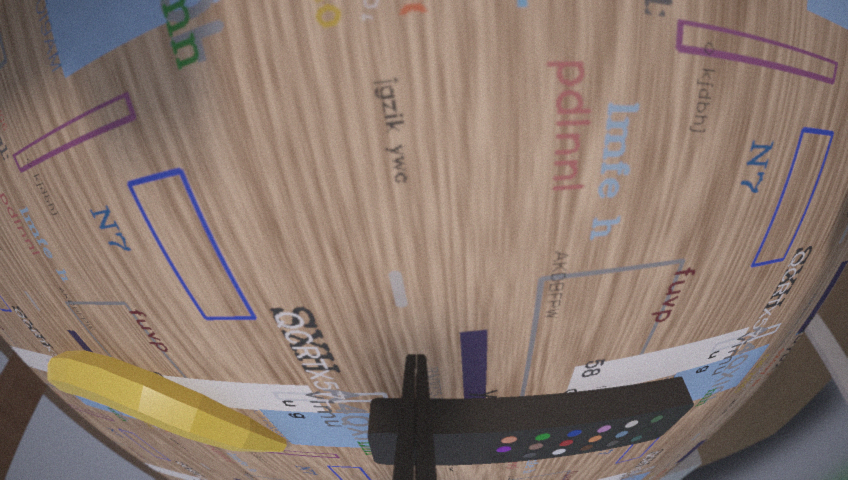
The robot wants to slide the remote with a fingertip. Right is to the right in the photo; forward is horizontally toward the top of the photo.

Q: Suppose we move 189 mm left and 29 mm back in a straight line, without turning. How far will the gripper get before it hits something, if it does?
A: About 161 mm
